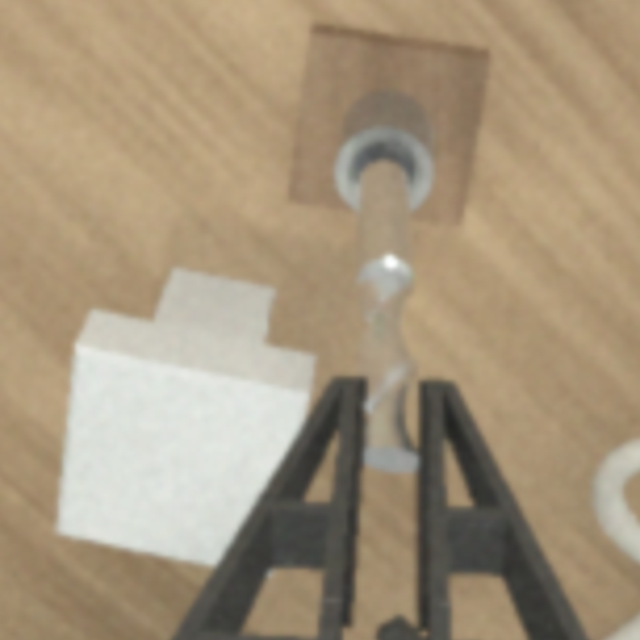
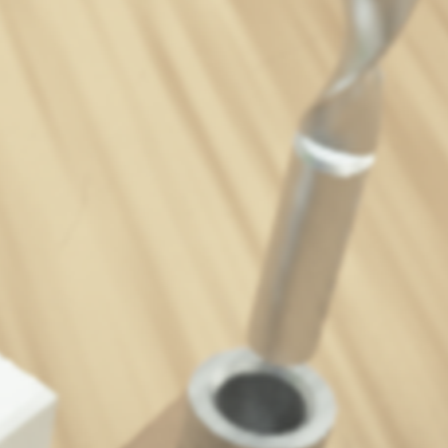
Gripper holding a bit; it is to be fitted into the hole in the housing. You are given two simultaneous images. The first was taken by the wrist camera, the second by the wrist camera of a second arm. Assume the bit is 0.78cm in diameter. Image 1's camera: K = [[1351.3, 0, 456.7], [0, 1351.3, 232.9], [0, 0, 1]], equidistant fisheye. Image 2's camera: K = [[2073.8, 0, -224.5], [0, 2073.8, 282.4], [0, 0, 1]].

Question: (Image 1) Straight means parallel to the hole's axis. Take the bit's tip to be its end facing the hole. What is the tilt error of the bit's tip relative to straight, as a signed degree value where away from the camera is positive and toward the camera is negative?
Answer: -6°
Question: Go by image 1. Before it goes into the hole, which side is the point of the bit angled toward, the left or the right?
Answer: It's angled toward the left.
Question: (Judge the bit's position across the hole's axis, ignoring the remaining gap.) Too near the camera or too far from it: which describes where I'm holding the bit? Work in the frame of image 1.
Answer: Too near the camera.
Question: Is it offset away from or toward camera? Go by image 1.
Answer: Toward
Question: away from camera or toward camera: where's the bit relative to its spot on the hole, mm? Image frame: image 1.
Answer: toward camera, 2 mm
